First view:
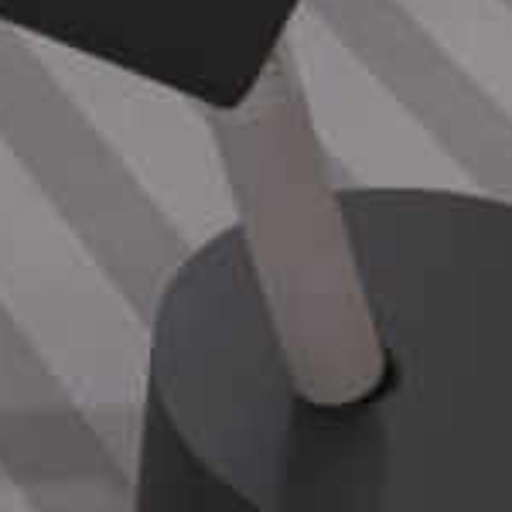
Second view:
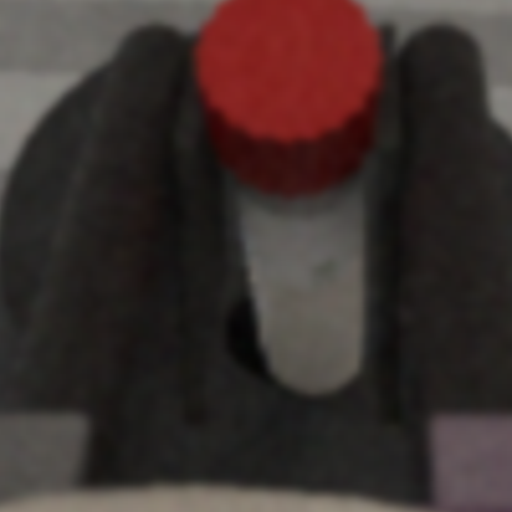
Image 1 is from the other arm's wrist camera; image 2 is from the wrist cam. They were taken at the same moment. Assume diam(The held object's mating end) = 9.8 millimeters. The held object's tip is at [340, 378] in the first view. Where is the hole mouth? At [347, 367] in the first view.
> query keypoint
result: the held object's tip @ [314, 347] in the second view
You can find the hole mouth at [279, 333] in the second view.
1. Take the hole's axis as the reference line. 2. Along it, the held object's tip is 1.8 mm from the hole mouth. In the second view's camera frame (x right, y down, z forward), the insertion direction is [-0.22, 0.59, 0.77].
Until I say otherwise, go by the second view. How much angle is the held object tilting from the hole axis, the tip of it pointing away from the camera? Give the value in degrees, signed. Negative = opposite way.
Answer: +21
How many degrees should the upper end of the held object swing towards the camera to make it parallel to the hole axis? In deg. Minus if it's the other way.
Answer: -21
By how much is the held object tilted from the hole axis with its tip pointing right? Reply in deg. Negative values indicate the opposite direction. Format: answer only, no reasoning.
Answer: +7
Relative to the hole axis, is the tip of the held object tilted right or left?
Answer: Right
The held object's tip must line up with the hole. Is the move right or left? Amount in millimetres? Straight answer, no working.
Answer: 3.7 mm left
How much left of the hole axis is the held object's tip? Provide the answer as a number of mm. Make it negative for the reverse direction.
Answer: -3.7
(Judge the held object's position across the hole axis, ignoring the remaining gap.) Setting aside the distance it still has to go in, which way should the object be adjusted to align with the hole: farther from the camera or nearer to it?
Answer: Farther
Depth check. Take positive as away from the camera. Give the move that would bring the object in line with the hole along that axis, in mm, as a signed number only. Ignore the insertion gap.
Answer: +1.4
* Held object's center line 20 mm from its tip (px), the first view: [292, 225]
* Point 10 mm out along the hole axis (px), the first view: [359, 296]
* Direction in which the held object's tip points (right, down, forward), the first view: [0.31, 0.72, 0.62]
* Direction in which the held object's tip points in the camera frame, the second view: [0.00, 0.33, 0.94]
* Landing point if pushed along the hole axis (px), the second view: [310, 357]
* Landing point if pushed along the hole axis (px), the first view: [338, 391]
